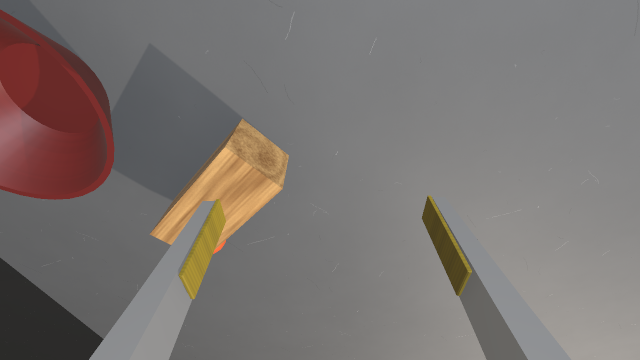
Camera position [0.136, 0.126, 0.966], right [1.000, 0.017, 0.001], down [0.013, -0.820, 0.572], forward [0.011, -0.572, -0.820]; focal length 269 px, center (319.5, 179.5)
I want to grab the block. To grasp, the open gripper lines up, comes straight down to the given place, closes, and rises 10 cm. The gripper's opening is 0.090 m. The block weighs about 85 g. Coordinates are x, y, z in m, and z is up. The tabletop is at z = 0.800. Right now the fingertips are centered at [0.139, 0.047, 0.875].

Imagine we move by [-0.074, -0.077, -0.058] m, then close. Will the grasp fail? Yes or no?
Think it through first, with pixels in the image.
Open fingertips: [169, 233] and [283, 232]
Their height above the table: 0.016 m
Way in: clear.
The fingers overlap it by 0.023 m from their tips.
They only catch its edge, so the first finger pushes it aside.
Answer: Yes
